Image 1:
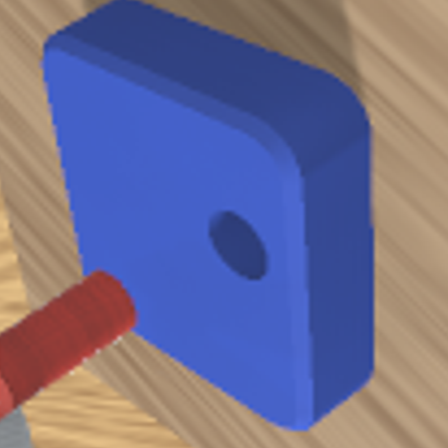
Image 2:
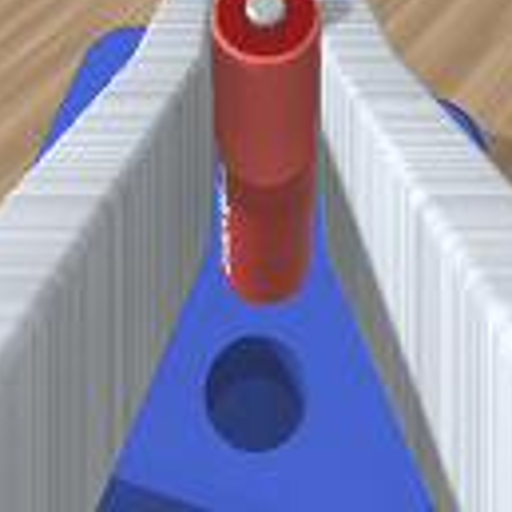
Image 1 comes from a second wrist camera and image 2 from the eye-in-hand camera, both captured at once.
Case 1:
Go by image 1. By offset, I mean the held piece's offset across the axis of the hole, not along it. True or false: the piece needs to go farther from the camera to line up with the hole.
False
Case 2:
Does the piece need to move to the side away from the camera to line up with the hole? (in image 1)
No
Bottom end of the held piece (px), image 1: (115, 298)
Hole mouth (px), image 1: (237, 245)
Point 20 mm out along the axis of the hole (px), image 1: (139, 312)
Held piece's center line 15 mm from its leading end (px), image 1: (38, 350)
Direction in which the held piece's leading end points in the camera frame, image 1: [0.80, -0.51, 0.33]
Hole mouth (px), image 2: (256, 391)
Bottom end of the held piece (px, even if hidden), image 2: (265, 257)
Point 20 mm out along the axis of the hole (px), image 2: (255, 307)
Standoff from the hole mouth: 20.1 mm
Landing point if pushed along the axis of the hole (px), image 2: (265, 342)
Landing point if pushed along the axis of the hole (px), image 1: (212, 233)
